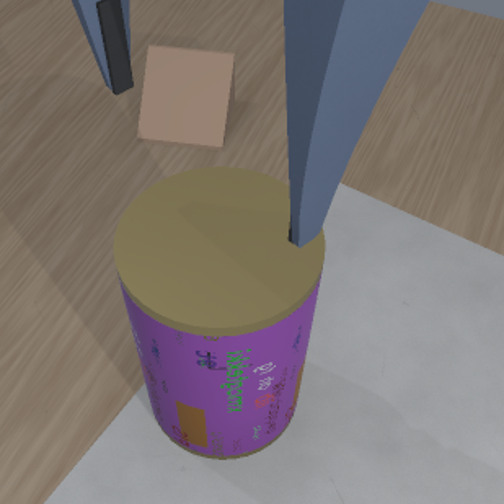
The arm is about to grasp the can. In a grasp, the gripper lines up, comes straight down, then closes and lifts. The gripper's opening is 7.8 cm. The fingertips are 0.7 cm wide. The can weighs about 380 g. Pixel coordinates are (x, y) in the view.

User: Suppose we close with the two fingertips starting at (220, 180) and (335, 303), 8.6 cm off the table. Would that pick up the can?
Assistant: No.
